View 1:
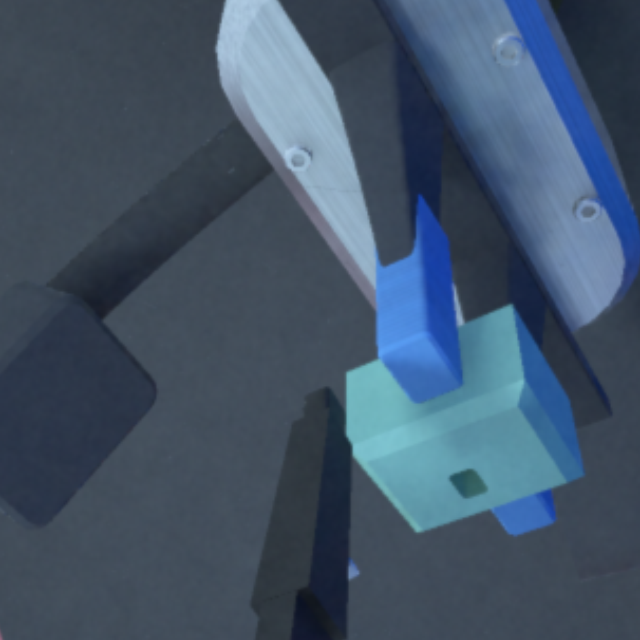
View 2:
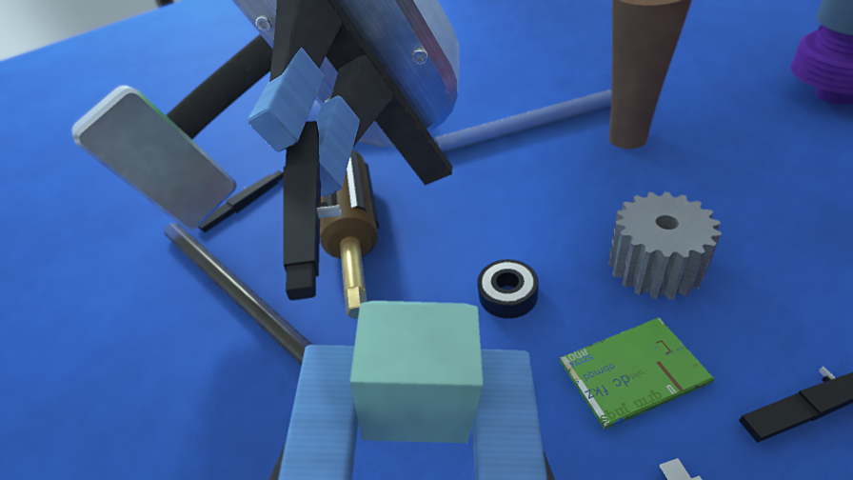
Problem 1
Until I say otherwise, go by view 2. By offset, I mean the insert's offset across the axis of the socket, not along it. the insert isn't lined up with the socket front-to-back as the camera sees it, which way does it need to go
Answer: back, away from the camera

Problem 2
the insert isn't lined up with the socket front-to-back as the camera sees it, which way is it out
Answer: forward, toward the camera

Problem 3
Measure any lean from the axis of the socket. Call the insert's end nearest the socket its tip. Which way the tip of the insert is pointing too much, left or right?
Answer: It points too much to the right.

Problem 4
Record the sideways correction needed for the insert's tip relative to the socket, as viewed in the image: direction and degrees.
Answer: Left, 10°

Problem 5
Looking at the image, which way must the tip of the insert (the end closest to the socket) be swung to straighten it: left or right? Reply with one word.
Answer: left

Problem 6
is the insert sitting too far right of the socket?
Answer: no

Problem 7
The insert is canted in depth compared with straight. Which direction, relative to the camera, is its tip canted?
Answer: Toward the camera
